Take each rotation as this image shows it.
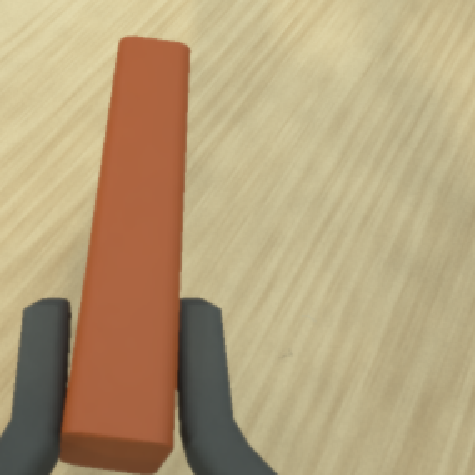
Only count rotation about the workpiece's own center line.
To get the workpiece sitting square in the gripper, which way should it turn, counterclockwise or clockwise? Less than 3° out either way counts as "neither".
Counterclockwise
